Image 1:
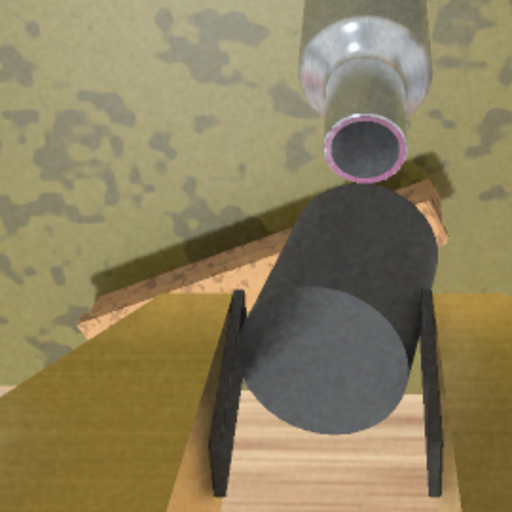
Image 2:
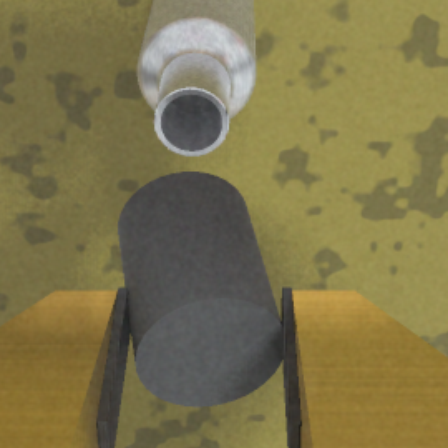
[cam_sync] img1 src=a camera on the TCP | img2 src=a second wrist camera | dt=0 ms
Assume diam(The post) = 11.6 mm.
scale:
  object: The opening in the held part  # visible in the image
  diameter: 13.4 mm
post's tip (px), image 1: [365, 150]
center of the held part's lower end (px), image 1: [365, 249]
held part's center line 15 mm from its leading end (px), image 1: [339, 316]
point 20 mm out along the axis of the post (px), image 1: [365, 241]
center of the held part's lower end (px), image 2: [183, 223]
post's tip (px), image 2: [191, 123]
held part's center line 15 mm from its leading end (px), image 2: [200, 302]
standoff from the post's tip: 25 mm
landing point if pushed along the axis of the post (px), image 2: [191, 141]
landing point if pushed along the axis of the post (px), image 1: [365, 131]
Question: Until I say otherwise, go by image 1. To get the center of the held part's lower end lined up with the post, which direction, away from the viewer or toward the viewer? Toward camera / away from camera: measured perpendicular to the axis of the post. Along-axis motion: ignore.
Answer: away
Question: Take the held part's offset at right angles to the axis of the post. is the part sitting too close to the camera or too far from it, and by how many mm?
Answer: too close to the camera, 3 mm
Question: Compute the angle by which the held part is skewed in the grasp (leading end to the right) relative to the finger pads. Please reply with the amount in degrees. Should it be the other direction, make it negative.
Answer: 10
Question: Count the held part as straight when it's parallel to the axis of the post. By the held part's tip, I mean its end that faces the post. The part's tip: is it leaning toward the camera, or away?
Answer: away
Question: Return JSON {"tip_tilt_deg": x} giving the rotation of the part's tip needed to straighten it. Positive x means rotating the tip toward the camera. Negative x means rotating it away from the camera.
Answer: {"tip_tilt_deg": 10}
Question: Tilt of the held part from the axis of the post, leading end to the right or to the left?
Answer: right
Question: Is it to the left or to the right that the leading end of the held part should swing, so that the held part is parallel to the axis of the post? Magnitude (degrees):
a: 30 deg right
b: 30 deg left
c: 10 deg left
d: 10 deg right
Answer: c
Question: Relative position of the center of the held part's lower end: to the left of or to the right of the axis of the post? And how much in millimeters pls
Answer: 0 mm
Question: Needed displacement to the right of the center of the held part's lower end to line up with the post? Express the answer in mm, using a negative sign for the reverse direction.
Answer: 0
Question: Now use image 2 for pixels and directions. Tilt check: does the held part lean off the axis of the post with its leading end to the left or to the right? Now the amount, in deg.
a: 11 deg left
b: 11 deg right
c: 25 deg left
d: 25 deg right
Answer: a
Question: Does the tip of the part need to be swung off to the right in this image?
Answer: Yes.
